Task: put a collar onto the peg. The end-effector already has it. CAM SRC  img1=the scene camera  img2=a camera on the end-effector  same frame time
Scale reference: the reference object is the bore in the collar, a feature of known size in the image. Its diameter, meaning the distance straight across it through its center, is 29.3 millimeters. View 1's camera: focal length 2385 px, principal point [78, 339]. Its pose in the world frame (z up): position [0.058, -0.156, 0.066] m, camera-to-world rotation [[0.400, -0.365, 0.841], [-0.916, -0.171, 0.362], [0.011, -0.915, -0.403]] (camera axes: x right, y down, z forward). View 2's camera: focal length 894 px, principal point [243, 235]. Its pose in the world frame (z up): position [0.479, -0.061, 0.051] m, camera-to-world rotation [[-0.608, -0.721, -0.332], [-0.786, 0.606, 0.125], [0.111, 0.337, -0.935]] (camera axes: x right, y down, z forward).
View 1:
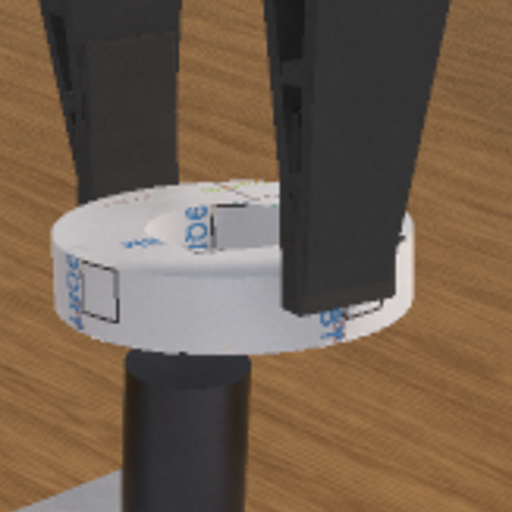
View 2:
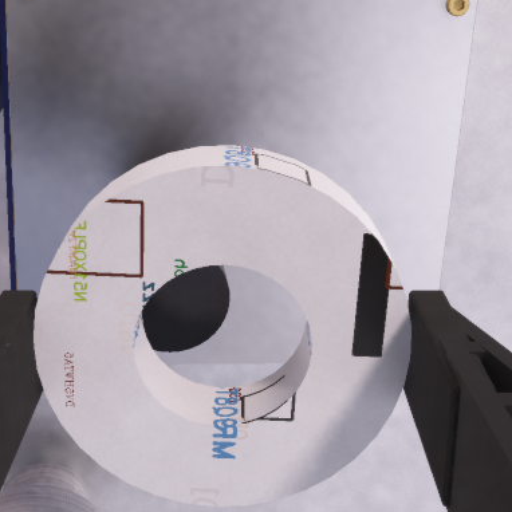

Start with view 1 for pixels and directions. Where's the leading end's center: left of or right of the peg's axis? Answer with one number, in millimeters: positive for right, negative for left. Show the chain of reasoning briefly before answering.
Leading end at [232, 299], peg at [187, 362]
Gap along the axis ≈ 15.0 mm
Pushed straight on, it lands at [229, 377]
Its miss has a component of 42.3 px right
Scale that way ≈ 5.66 px/mm
Offset = 42.3 / 5.66 = 7.5 mm
Answer: 7.5
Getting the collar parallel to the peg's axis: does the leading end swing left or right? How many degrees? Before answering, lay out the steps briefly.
Leading end at [232, 299]
10 mm back along its center line: [231, 243]
If it were straight, that would be at [234, 245]
The difference has a component of 3.3 px left
At about 5.83 px/mm, that's 3.3 / 5.83 = 0.6 mm
Its tail end leans asin(0.6 / 10) = 3° that way, so its leading end points right
Answer: 3 degrees left
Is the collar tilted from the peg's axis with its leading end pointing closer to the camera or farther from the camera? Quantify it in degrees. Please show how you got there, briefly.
Leading end at [232, 299]
10 mm back along its center line: [231, 243]
If it were straight, that would be at [234, 245]
The difference has a component of 2.0 px farther from the camera
At about 2.13 px/mm, that's 2.0 / 2.13 = 0.9 mm
Its tail end leans asin(0.9 / 10) = 5° that way, so its leading end points closer to the camera
Answer: 5 degrees closer
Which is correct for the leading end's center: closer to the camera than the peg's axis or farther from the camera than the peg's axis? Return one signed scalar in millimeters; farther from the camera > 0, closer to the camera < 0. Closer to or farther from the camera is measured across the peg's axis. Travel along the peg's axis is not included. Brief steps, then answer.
View 1: leading end at [232, 299], peg at [187, 362]
View 2: leading end at [224, 314], peg at [171, 299]
Let g be the gap along the axis, d the offset away from view 1's camera, and s the offset to the right in view 1
s ≈ 7.5 mm
In view 1 it looks 11.2 mm out along the axis: 0.91 g + 0.41 d = 11.2
In view 2 it looks 9.1 mm across the axis (right is positive): -0.82 d + 0.58 s = 9.1
Solving: g = 14.9 mm, d = -5.8 mm
Answer: -5.8
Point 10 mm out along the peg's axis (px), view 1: [189, 310]
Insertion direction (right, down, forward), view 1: [-0.01, 0.92, 0.40]
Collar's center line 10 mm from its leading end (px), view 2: [223, 339]
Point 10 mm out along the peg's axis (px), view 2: [173, 321]
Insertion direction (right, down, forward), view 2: [-0.11, -0.34, 0.93]
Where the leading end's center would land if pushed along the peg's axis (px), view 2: [217, 282]
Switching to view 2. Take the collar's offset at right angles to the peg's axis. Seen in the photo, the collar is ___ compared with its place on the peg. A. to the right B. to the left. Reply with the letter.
A
